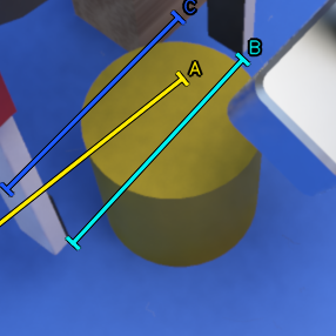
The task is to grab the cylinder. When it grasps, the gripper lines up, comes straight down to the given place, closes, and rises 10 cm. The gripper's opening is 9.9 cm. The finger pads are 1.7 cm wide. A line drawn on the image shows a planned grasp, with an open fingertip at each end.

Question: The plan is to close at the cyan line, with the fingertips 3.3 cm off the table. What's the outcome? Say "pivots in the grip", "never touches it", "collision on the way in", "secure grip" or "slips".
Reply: secure grip
